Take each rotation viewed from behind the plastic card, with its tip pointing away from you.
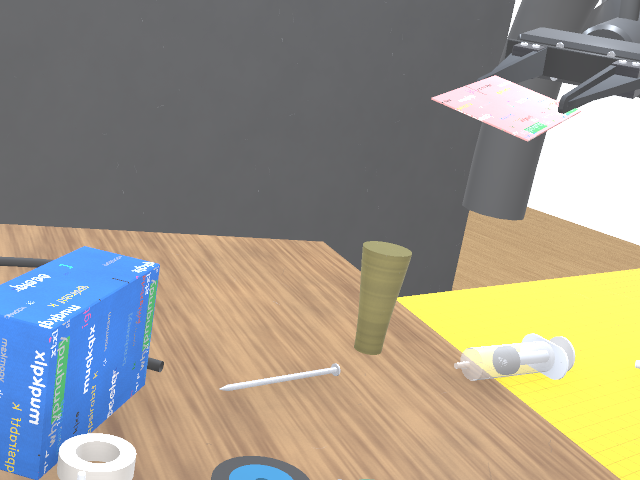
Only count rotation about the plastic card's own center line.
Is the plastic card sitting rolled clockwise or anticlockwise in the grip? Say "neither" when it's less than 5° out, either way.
Anticlockwise
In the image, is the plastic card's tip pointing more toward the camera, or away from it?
Toward
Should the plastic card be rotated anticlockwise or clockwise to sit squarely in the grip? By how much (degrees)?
Clockwise, 10.7°
